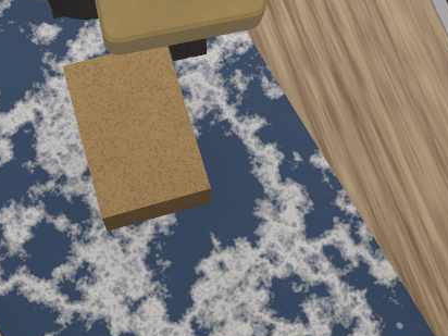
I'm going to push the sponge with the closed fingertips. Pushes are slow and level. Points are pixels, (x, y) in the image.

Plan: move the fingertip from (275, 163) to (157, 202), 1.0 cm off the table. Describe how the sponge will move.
It slides, and turns clockwise by about 35° (seen from above).

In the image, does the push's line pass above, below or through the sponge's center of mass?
Below it

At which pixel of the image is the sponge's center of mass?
(136, 134)

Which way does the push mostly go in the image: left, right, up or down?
left
